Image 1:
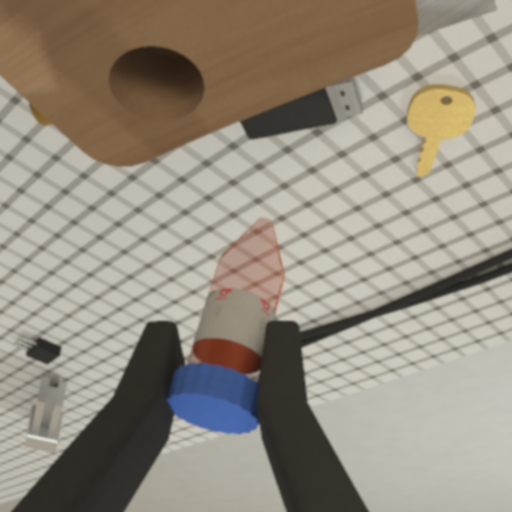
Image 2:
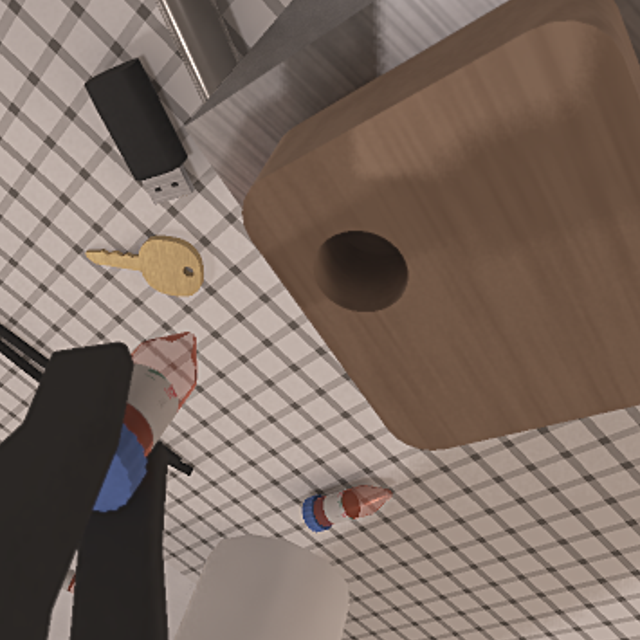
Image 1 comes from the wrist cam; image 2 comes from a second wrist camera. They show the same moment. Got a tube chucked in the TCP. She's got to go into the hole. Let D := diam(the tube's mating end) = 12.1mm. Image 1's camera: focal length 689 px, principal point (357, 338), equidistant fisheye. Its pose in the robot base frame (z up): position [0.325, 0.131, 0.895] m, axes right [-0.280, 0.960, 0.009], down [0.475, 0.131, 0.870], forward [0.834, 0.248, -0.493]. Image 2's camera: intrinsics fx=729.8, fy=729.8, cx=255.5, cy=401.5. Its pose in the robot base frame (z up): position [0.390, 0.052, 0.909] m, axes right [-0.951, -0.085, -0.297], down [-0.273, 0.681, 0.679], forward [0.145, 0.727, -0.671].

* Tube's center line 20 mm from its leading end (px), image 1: (239, 313)
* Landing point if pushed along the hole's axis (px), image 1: (265, 216)

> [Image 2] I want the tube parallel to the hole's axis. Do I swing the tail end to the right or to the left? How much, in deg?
Right, 4.4°

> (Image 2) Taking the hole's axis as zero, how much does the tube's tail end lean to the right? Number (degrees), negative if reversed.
-4.4
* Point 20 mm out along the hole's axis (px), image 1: (129, 179)
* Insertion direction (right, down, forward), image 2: [0.30, -0.68, 0.67]

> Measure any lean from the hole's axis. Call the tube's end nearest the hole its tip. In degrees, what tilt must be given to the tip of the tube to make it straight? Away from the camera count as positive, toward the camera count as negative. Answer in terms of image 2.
-8.0°

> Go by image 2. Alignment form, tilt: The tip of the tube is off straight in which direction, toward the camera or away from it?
The tip is off straight by 8.0° away from the camera.

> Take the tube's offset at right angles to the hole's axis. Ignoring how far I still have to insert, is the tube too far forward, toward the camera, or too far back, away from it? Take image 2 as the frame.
It's too far back.

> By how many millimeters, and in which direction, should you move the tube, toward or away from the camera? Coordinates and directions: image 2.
28.6 mm toward the camera
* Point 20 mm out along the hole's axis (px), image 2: (330, 353)
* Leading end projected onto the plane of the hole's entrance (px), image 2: (191, 334)
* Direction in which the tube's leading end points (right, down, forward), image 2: [0.32, -0.56, 0.77]
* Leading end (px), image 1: (265, 222)
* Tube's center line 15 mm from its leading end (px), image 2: (154, 382)
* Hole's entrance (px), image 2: (359, 273)
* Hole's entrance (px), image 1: (156, 84)
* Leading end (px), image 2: (189, 338)
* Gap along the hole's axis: 1.4 mm

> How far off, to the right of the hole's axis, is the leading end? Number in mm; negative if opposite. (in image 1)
22.1

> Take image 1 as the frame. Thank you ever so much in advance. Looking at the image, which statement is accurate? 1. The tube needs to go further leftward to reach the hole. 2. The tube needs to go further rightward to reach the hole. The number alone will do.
1
